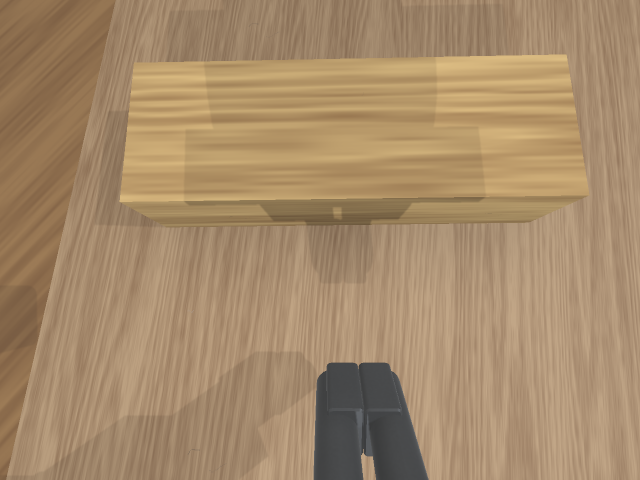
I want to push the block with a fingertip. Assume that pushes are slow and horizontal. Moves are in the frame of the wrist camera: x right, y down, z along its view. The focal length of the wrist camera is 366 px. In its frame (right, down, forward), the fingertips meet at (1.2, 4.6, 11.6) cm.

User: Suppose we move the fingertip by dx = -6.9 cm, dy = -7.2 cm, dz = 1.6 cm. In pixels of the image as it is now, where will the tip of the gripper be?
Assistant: (162, 167)

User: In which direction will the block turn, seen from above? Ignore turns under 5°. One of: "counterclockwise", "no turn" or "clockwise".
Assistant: clockwise

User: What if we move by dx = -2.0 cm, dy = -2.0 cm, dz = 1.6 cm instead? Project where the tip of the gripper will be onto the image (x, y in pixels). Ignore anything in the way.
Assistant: (298, 309)

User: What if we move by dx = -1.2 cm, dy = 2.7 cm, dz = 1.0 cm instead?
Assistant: (319, 450)

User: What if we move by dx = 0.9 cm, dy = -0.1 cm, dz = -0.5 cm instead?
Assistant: (389, 387)

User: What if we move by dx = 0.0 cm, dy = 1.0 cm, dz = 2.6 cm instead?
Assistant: (350, 381)
